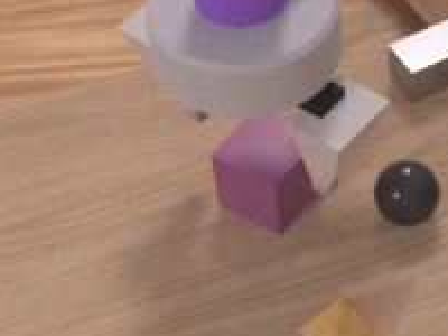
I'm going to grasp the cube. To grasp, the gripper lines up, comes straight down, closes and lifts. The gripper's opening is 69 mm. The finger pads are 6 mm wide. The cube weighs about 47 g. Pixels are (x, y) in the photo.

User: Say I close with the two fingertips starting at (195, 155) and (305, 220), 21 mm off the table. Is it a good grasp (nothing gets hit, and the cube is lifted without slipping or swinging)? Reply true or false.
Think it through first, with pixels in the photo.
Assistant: Way in: clear.
The fingers overlap it by 16 mm from their tips.
Width at the pads: 37 mm
Once gripped, the pads press on it head-on.
Weight: about 47 g
Center of mass: (268, 171), 16 mm horizontally from the middle of where it's gripped
The pads can hold that.
Answer: true
